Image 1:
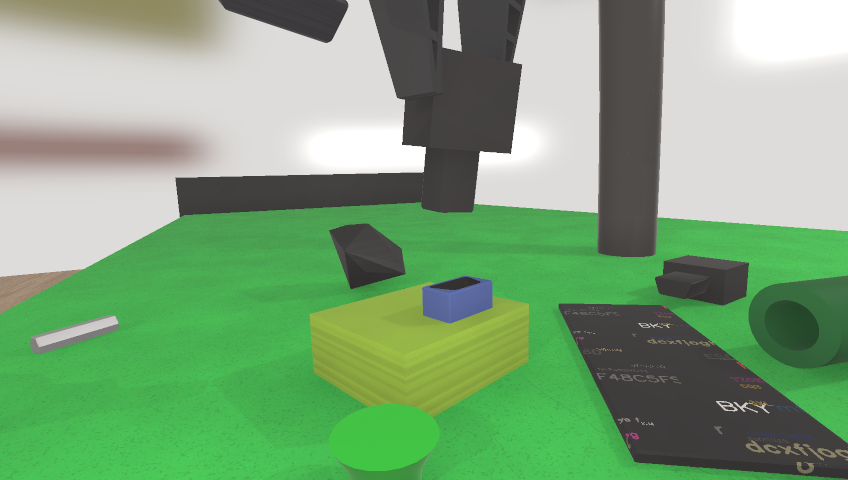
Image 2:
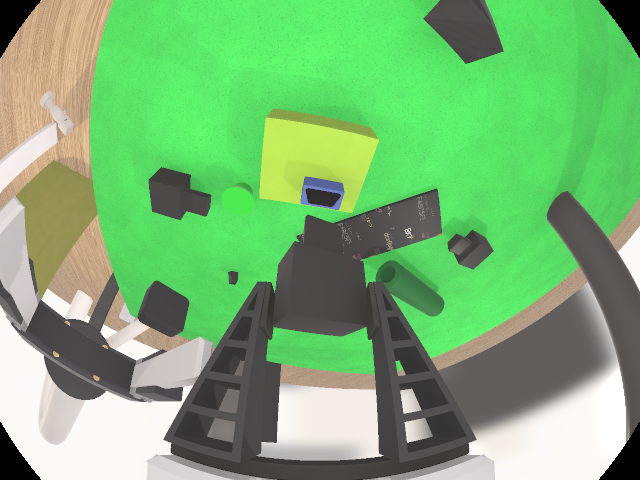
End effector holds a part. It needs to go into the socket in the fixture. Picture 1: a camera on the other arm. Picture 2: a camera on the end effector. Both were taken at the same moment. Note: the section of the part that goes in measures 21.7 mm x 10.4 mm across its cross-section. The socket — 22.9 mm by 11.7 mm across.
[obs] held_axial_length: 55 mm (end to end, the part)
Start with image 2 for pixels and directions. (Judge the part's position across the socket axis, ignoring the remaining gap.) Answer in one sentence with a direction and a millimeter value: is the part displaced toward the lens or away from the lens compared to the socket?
It is displaced 2.2 mm toward the lens.
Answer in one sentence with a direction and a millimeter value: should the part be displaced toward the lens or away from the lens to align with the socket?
It should be displaced 2.2 mm away from the lens.
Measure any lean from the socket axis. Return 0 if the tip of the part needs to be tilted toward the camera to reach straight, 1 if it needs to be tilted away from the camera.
1
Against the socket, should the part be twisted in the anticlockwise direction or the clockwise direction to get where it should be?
anticlockwise
